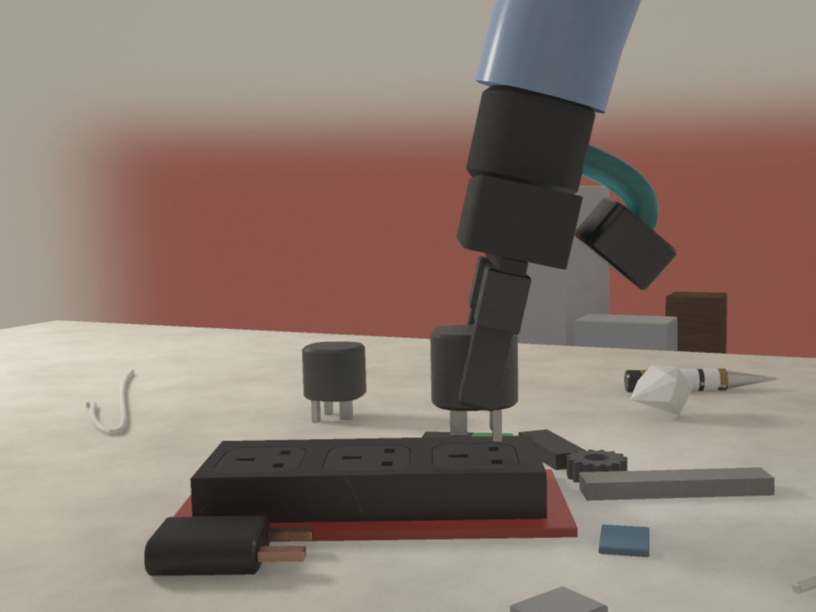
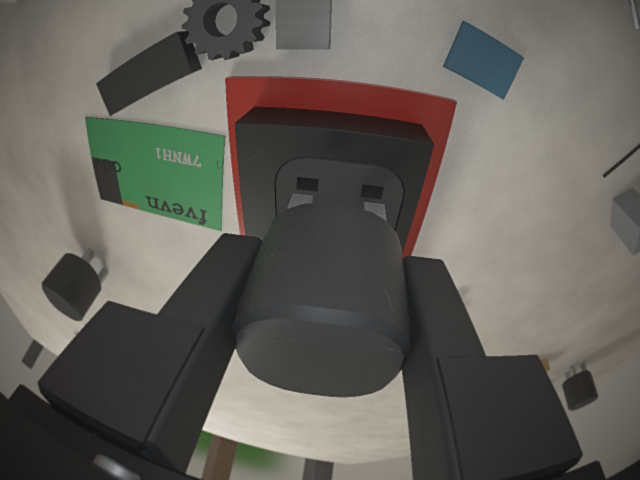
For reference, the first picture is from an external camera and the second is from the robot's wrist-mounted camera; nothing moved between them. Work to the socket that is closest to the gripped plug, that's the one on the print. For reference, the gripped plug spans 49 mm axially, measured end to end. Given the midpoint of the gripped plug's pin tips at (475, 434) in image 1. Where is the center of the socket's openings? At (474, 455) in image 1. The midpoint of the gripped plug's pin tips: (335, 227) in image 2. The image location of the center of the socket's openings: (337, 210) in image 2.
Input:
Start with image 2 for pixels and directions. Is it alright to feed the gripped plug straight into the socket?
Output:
Yes. It's lined up and straight, so guide it straight in.

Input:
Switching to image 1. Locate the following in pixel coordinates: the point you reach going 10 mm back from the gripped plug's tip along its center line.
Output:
(474, 413)

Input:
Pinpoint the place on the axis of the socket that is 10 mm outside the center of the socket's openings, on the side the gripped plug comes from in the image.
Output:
(474, 434)

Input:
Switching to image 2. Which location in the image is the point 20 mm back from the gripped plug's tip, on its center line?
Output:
(329, 271)

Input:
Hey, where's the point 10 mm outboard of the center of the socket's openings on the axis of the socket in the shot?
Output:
(334, 228)

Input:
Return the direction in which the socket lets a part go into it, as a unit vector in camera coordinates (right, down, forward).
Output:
[0.11, -0.64, 0.76]

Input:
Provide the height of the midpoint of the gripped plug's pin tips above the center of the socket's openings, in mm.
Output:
10

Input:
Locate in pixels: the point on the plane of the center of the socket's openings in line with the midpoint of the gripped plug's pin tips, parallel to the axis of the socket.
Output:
(337, 210)

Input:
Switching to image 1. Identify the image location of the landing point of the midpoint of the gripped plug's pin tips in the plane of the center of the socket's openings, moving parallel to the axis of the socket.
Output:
(475, 455)
